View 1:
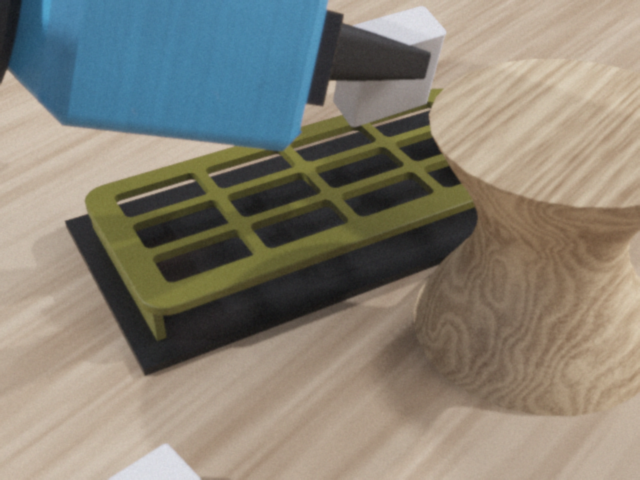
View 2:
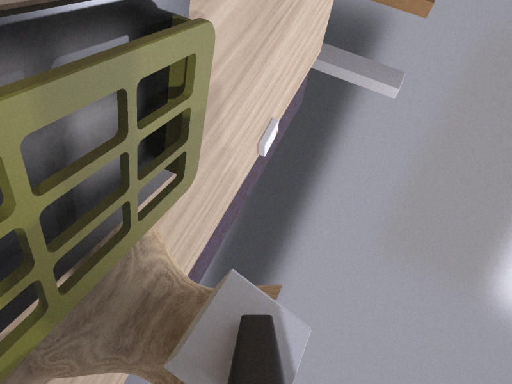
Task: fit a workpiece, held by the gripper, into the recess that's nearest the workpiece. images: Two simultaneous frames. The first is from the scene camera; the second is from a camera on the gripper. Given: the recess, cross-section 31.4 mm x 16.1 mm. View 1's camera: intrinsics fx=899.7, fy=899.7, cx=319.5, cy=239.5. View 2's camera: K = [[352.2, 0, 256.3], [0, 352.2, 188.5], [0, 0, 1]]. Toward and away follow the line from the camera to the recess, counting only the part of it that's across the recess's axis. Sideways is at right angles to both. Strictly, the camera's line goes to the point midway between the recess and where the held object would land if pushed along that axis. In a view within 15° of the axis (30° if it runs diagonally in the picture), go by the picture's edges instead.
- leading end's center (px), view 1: (380, 101)
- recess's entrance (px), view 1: (387, 193)
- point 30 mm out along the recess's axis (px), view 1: (390, 120)
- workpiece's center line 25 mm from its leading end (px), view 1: (392, 42)
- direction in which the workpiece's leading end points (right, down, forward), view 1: [-0.10, 0.59, 0.80]
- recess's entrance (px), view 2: (97, 245)
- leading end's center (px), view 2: (200, 314)
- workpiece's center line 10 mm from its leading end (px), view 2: (228, 335)
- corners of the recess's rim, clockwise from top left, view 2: (51, 265), (130, 198), (130, 230), (60, 299)
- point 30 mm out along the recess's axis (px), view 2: (181, 289)
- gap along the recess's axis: 0.0386 m
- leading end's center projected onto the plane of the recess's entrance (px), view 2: (87, 254)
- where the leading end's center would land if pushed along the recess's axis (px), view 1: (377, 197)
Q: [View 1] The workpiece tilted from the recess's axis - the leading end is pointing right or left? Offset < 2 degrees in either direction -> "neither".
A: left
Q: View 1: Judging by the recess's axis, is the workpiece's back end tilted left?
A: no
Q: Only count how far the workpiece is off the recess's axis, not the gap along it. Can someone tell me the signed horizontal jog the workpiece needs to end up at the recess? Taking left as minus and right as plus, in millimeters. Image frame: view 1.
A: +3.5 mm
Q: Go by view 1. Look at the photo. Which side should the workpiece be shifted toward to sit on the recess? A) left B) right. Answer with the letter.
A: B
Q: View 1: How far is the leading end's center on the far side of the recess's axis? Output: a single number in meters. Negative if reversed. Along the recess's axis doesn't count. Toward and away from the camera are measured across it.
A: -0.0023
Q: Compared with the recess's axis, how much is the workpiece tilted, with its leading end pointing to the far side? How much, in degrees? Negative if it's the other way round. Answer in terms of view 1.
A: 15
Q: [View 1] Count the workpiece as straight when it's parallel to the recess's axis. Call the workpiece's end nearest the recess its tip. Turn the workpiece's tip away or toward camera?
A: toward
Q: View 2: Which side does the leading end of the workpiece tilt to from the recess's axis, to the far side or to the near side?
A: near side
